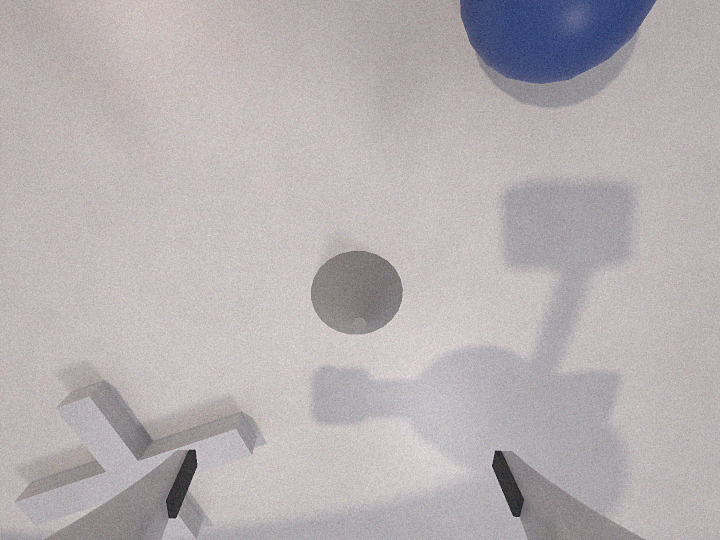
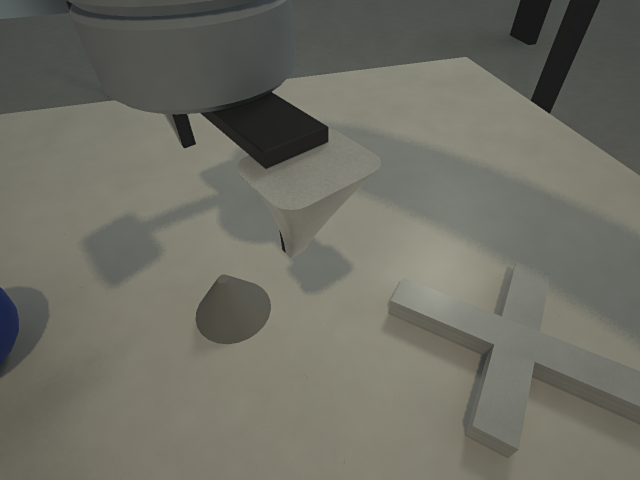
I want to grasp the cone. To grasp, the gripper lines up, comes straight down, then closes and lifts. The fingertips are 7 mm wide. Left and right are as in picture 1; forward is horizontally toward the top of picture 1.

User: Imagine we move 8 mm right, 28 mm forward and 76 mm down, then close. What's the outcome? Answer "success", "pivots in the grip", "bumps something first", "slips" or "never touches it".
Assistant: slips
